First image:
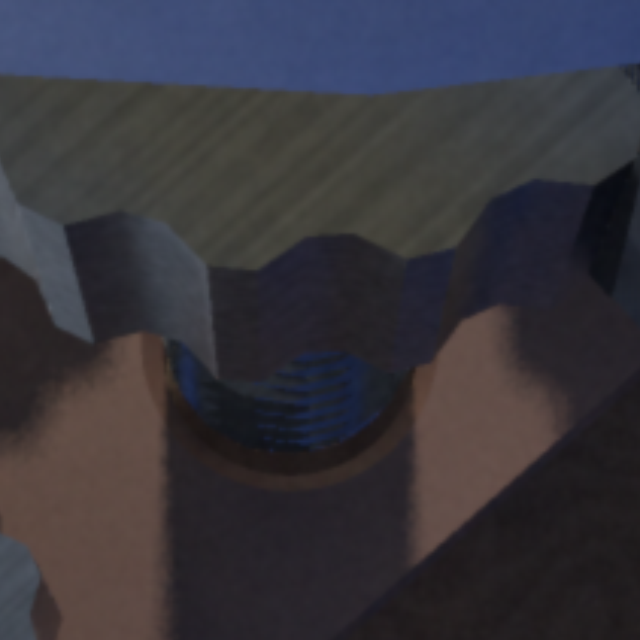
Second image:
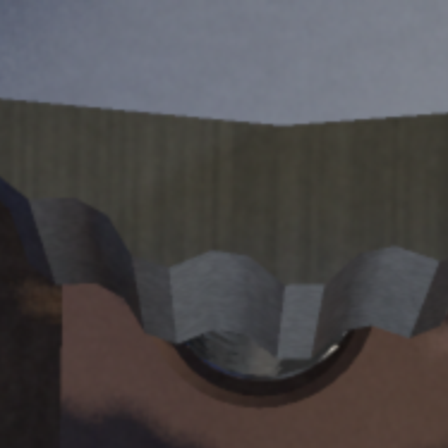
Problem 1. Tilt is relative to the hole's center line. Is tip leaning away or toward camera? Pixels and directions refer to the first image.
toward
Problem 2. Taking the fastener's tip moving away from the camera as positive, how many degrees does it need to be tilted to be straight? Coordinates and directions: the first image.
2°
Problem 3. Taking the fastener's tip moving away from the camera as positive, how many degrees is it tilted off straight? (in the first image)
-2°
